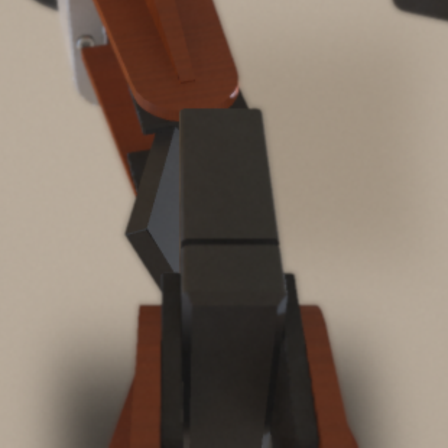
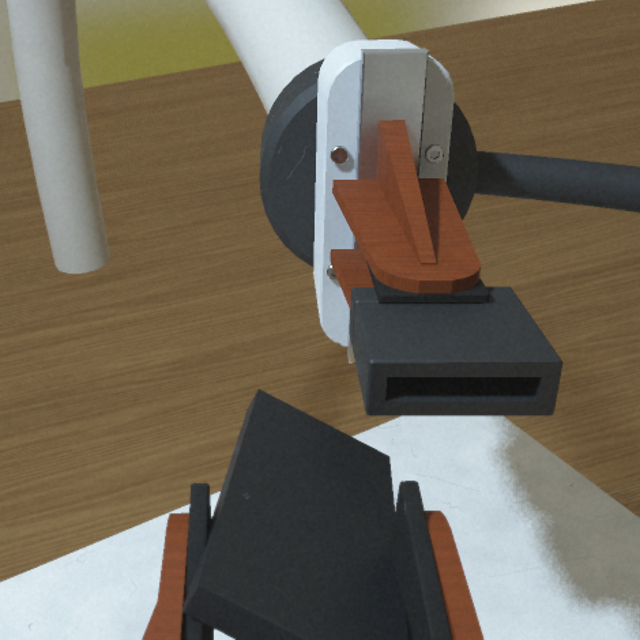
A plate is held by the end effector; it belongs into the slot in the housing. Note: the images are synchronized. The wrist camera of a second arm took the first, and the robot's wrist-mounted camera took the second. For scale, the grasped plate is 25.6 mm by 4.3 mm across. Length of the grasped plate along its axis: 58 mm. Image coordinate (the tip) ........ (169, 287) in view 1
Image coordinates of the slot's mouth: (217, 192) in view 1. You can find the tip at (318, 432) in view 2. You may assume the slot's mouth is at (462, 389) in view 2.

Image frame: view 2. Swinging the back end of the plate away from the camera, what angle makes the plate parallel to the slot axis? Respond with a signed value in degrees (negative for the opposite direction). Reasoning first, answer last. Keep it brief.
If it were straight, the plate would be seen about 34° from end-on
It's seen about 24° from end-on
Its back end leans 34 - 24 = 10° towards the camera, so its tip points away from the camera
Final answer: +10
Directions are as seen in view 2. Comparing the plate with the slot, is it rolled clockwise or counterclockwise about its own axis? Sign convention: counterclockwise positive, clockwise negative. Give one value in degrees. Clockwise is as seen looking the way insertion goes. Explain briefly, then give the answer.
Across its tip, its midline runs from (253, 398) to (383, 465)
Matched to the slot, that would run from (245, 428) to (392, 435)
So it's rolled about 27° clockwise
Final answer: -27
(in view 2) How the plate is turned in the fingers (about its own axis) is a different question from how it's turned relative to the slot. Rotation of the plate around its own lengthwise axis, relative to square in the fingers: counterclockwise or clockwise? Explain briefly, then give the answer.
Across its tip, its midline runs from (253, 398) to (383, 465)
Square in the fingers, that would run from (245, 429) to (393, 434)
So it's rolled about 27° clockwise
Final answer: clockwise
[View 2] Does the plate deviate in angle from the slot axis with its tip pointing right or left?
right
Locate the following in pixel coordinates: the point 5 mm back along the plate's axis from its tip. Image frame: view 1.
(174, 266)
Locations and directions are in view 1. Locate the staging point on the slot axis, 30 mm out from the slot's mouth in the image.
(209, 71)
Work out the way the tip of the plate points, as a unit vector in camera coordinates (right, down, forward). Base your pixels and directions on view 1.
[-0.19, 0.54, -0.82]
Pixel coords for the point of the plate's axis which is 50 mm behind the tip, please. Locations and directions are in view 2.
(300, 609)
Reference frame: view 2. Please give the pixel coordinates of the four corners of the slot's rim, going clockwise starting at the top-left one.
(387, 377), (541, 377), (537, 401), (385, 401)
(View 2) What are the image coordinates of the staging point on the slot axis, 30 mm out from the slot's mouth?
(510, 499)
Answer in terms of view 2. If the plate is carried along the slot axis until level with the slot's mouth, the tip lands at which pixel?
(317, 424)
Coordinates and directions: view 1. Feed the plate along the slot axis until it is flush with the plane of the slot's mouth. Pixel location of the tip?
(169, 298)
